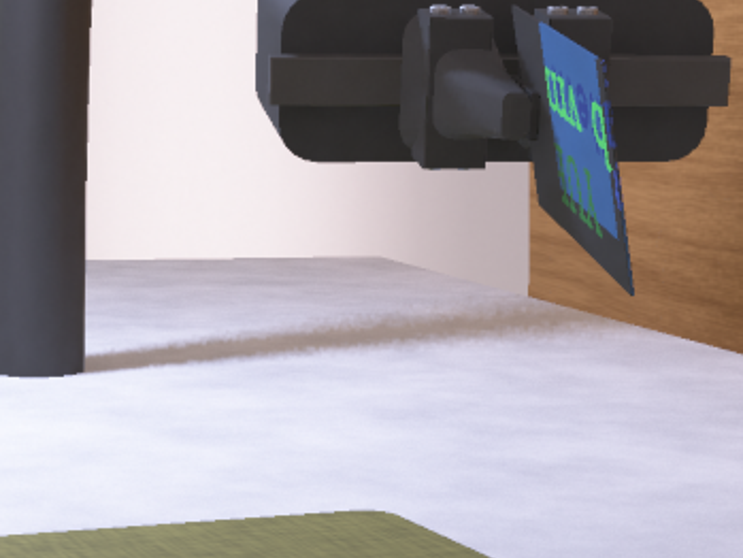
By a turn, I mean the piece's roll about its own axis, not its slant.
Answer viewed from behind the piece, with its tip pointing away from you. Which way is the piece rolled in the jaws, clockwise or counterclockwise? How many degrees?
clockwise, 11 degrees
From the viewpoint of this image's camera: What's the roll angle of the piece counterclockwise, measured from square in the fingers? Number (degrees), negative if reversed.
11
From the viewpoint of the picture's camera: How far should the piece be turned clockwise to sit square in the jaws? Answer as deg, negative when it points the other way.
11
